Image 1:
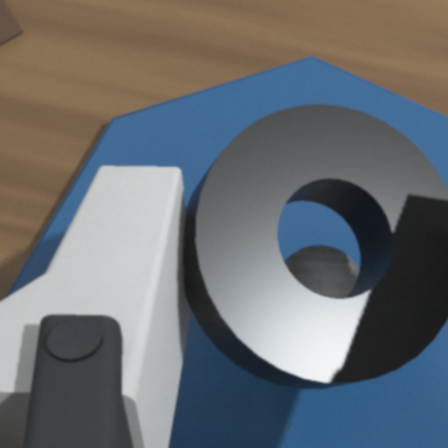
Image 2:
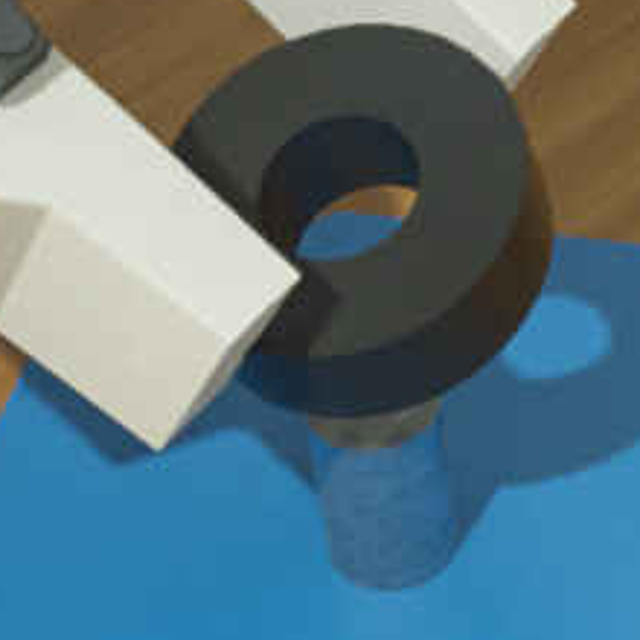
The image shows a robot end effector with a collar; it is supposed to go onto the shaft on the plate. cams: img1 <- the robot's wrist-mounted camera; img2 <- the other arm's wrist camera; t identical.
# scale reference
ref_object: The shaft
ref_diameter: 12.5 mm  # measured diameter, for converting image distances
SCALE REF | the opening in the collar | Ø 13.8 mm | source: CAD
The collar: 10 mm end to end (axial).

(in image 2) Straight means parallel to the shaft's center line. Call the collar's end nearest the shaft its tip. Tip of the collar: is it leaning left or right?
Right.
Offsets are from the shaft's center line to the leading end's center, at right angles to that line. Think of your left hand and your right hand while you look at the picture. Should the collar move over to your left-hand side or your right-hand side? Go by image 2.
It should move over to the left-hand side.
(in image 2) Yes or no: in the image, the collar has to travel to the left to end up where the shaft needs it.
Yes
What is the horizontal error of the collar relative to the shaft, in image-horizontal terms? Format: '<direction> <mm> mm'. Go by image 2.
right 1.8 mm
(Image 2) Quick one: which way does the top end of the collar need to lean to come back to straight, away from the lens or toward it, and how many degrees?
Away from the lens, 15°
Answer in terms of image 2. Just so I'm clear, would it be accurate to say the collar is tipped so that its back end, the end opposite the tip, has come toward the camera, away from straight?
Yes
